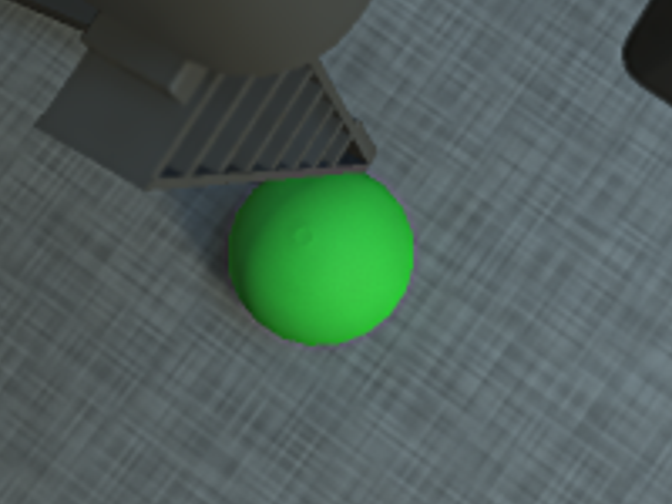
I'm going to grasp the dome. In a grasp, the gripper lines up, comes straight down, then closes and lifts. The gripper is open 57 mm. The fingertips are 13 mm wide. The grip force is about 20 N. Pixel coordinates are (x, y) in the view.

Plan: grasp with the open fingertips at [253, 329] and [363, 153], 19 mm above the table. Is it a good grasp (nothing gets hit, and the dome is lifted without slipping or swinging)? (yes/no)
no
